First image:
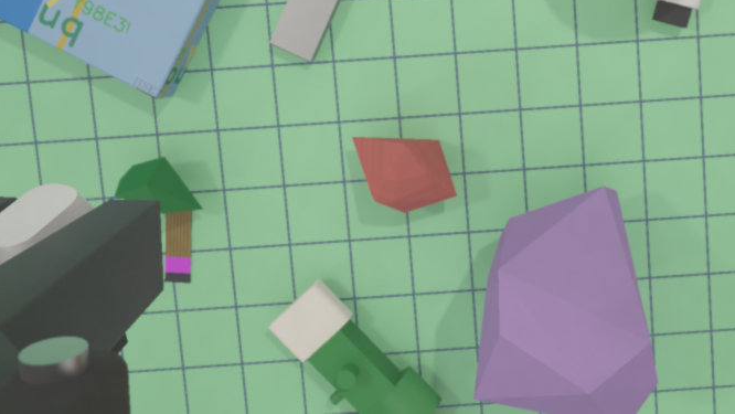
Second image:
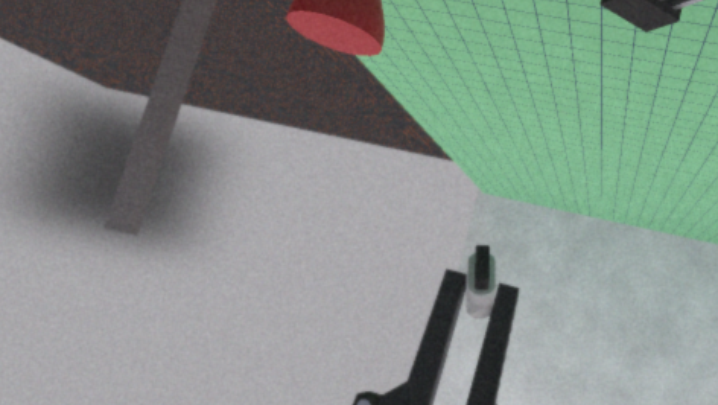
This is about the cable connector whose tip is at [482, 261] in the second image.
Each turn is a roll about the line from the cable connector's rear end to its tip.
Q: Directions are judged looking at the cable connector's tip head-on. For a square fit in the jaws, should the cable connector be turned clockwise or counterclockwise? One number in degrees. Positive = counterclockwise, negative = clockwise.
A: -16

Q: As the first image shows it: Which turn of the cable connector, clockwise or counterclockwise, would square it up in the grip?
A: counterclockwise

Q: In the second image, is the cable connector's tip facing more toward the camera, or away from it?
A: toward
